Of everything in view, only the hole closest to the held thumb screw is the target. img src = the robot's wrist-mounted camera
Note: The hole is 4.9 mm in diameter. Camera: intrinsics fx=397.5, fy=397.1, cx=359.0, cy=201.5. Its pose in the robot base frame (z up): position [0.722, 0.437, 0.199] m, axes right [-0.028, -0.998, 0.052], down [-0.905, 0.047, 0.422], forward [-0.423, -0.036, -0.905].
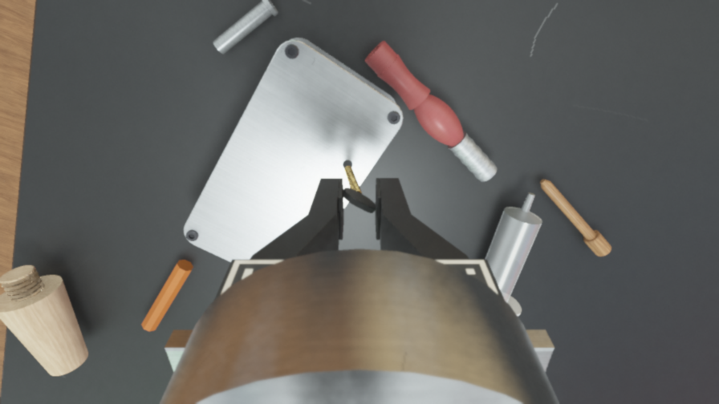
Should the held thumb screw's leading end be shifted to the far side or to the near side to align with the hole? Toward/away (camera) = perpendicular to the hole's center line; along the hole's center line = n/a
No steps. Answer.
near side
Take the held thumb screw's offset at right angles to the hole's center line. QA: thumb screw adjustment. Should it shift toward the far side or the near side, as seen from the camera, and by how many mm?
Near side, 2 mm
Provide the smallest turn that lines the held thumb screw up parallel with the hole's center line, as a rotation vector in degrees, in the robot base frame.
[-6, 0, 0]
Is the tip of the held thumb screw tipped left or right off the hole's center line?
left
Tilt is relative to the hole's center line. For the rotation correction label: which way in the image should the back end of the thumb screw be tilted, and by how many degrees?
Left, 6°
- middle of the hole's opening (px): (347, 164)
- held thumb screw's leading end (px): (348, 169)
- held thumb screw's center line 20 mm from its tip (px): (354, 186)
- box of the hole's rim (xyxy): [342, 159, 352, 169]
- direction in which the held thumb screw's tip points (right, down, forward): [-0.15, -0.42, 0.89]
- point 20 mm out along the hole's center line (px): (348, 180)
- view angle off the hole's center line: 20 degrees
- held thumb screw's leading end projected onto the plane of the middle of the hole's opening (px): (348, 168)
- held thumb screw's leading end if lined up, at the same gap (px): (347, 166)
